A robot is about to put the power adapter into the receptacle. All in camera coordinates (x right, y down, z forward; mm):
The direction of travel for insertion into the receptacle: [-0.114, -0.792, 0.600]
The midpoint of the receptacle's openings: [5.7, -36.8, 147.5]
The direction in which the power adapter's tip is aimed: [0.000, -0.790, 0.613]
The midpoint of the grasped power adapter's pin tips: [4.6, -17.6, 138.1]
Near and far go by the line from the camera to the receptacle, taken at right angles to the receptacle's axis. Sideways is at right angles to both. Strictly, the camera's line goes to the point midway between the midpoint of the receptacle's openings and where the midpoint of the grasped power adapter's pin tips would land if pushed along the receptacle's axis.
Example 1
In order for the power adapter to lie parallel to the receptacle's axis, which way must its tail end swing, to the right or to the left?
Right
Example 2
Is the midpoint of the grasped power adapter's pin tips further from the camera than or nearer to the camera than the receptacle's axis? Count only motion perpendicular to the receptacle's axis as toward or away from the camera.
Further
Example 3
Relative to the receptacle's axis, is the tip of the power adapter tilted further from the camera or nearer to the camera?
Further
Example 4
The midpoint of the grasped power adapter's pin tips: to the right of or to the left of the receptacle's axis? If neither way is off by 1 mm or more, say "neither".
Left
